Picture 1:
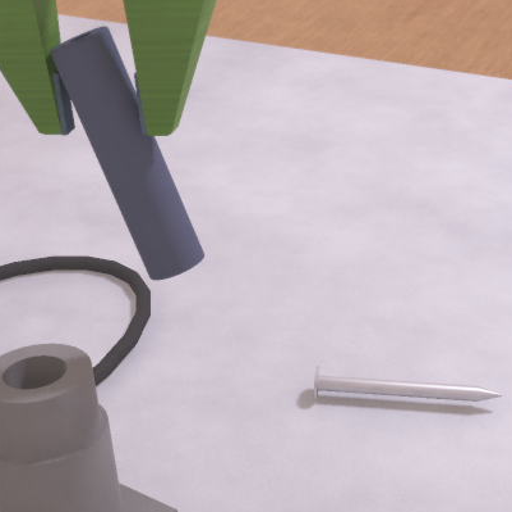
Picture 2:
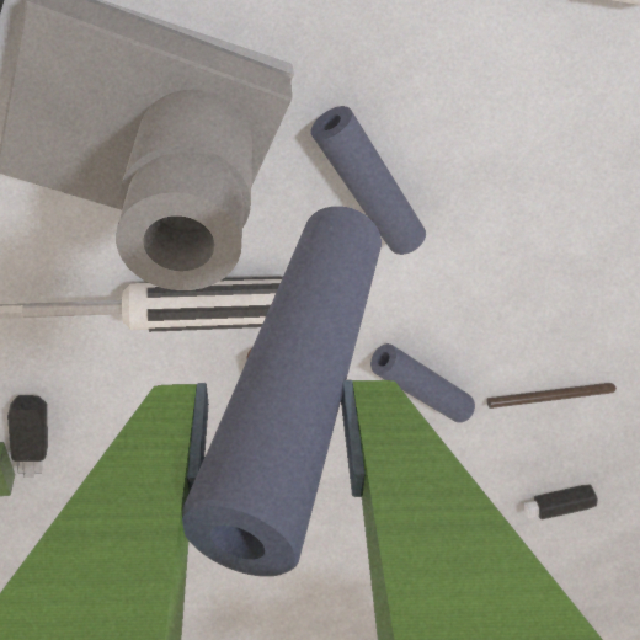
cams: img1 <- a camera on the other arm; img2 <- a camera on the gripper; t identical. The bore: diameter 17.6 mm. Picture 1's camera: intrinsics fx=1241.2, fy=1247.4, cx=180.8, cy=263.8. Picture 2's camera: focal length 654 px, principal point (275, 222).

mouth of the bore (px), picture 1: (34, 372)
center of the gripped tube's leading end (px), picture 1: (177, 265)
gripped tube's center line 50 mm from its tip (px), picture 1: (102, 92)
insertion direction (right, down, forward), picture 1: [0.11, 0.90, 0.43]
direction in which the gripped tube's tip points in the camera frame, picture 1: [0.38, 0.88, 0.29]
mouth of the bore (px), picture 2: (179, 244)
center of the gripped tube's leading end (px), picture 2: (342, 239)
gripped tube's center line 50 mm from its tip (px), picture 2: (271, 444)
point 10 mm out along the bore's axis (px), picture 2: (174, 270)
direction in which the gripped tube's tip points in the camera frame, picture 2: [0.28, -0.56, 0.78]
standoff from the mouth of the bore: 24.1 mm
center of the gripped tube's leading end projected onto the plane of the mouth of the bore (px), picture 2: (331, 174)
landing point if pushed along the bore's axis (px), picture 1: (187, 344)
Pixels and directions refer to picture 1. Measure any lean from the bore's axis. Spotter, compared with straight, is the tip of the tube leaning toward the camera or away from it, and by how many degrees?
Toward the camera, 9°
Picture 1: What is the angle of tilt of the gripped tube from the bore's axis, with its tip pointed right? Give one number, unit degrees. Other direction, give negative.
15
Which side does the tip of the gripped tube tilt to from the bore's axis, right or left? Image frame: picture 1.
right
